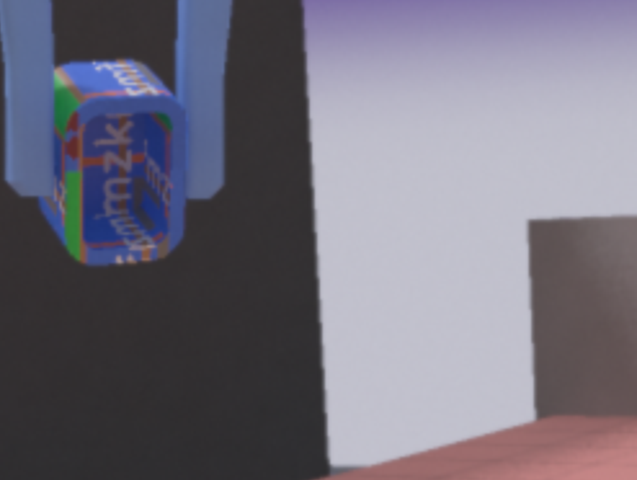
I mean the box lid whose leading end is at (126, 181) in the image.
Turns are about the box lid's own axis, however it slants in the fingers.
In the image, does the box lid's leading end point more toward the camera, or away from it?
toward
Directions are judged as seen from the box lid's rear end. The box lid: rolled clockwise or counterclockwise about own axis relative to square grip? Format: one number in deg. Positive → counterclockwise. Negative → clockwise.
-5
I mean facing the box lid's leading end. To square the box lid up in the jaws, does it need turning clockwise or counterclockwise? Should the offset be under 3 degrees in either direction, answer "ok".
clockwise
